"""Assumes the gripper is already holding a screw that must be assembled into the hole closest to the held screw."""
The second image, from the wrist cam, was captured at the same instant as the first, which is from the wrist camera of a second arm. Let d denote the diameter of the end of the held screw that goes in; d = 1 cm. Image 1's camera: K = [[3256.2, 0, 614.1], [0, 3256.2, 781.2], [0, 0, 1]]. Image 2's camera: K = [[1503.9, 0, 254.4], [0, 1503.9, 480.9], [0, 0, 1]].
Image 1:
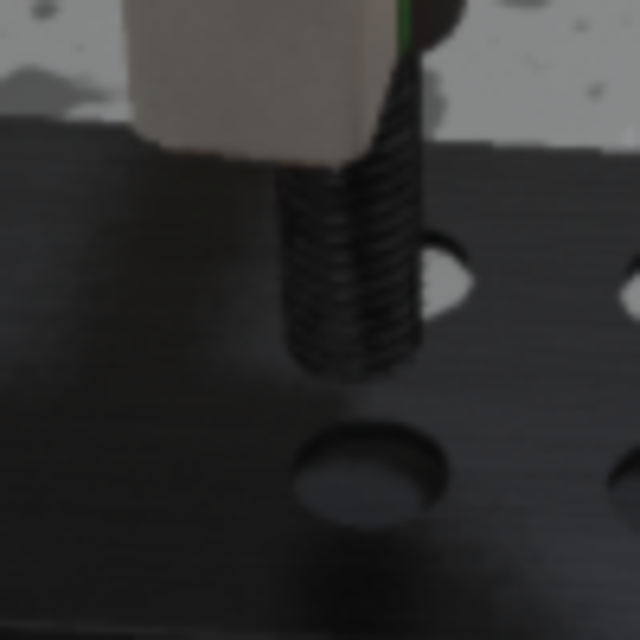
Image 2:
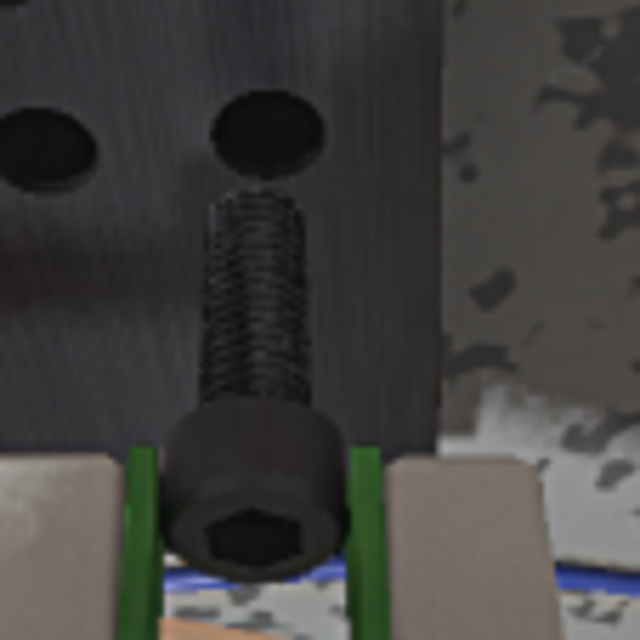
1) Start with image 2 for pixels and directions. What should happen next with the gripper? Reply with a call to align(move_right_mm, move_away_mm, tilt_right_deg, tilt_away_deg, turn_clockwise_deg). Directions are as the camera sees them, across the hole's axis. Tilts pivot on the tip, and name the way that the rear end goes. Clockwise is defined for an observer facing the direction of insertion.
align(1.3, -1.2, 0, 0, 0)
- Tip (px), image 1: (354, 341)
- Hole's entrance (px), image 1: (371, 472)
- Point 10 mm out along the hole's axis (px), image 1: (368, 366)
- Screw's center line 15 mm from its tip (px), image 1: (349, 167)
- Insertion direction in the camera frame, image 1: [-0.04, 0.67, 0.74]
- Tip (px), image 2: (254, 222)
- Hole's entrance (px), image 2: (268, 136)
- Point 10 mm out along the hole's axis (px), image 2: (268, 205)
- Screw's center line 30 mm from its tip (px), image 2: (254, 472)
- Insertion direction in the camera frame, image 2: [0.00, -0.80, 0.60]
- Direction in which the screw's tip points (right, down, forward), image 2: [0.00, -0.80, 0.60]
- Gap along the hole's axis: 11.0 mm
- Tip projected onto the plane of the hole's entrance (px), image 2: (254, 145)
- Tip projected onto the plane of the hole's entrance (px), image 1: (357, 457)
